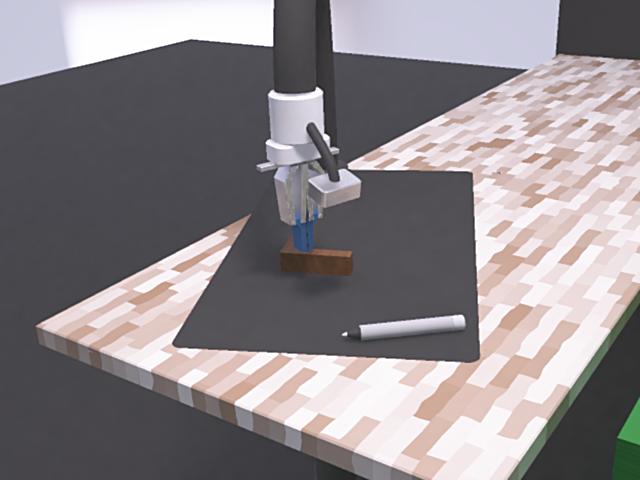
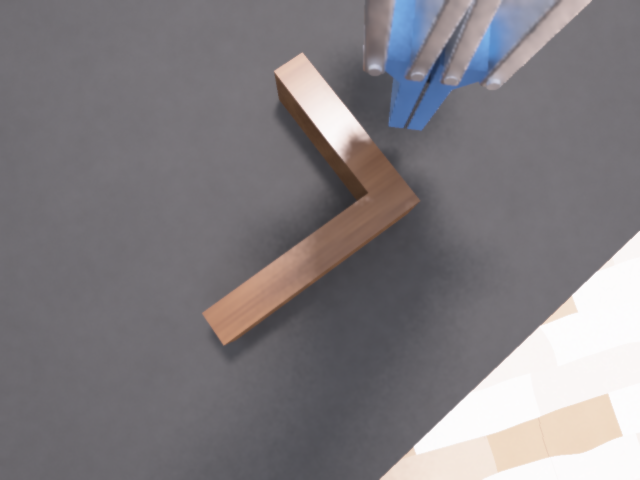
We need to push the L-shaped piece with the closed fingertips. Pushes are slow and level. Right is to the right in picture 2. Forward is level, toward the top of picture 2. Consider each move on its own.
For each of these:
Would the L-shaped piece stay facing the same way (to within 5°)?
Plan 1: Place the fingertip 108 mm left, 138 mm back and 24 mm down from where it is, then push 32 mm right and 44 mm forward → Yes
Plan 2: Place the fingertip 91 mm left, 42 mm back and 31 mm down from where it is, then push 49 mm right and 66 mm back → No
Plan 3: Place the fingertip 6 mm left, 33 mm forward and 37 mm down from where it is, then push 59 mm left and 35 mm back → No
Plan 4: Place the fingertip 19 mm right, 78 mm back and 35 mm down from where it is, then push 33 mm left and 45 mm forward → No
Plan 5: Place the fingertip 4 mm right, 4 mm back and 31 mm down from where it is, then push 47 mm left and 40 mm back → Yes
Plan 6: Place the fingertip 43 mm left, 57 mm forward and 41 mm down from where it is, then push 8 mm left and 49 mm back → No
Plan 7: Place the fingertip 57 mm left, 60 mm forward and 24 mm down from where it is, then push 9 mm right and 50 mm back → Yes
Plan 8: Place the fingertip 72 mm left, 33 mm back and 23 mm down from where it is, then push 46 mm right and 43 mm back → No
